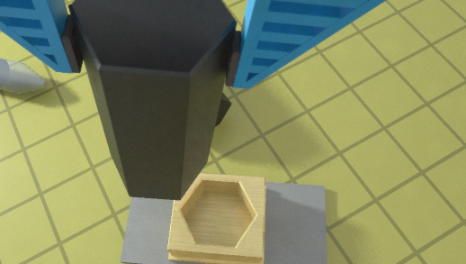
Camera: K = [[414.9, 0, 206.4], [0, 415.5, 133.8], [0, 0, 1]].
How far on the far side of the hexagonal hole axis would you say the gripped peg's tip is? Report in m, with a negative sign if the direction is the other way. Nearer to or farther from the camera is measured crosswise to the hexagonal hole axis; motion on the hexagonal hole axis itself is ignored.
0.0109
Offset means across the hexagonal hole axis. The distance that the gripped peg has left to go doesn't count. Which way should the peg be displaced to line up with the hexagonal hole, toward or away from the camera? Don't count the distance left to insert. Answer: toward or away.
toward
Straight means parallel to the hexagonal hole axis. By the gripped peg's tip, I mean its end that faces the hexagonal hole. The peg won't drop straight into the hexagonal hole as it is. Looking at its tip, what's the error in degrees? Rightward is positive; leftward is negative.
-8°
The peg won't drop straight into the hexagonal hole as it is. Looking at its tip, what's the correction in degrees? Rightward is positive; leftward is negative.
+8°
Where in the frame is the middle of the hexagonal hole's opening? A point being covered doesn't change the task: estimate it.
(217, 211)
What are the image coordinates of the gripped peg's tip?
(159, 159)
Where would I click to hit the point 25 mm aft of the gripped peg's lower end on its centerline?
(158, 132)
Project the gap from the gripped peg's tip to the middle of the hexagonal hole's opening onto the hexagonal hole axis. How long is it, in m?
0.0648 m
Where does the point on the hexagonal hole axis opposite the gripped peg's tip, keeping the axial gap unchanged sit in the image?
(213, 170)
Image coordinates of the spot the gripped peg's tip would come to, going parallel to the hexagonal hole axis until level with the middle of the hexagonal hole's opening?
(176, 203)
